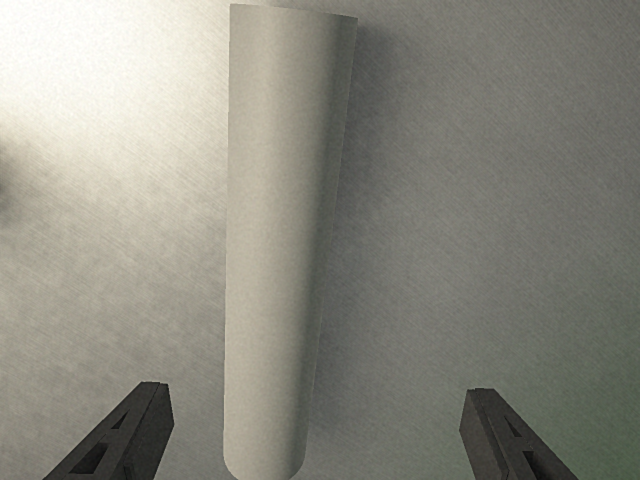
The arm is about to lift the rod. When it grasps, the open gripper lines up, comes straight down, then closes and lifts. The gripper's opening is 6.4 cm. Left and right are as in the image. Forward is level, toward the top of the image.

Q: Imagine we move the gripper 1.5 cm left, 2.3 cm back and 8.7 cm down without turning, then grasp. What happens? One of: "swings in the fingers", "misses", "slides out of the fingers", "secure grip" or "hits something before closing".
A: secure grip

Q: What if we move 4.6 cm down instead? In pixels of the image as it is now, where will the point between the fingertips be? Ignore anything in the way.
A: [319, 296]

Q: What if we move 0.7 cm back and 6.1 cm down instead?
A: [319, 290]

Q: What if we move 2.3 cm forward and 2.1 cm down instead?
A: [318, 269]

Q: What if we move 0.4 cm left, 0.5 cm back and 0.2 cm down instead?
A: [299, 416]

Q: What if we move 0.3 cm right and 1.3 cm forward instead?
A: [333, 358]
